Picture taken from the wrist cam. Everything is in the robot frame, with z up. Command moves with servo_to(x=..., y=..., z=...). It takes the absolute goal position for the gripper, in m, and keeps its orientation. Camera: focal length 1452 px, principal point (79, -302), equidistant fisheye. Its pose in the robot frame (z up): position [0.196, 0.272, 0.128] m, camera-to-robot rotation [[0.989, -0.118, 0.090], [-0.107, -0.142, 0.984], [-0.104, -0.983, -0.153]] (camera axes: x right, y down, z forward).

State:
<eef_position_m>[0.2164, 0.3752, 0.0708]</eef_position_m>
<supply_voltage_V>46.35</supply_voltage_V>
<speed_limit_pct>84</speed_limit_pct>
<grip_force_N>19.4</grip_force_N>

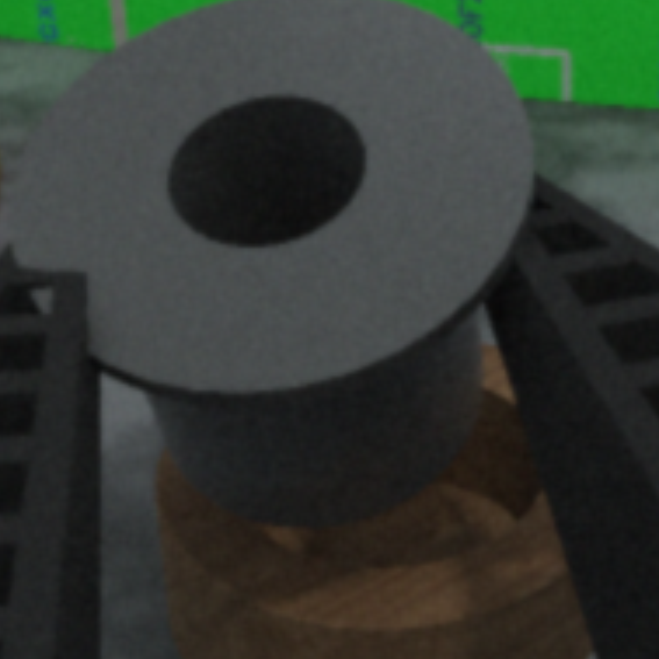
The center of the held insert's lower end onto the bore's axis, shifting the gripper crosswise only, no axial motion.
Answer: servo_to(x=0.2225, y=0.3749, z=0.0708)

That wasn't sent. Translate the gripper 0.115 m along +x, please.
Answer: servo_to(x=0.3314, y=0.3752, z=0.0708)

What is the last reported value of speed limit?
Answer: 84%
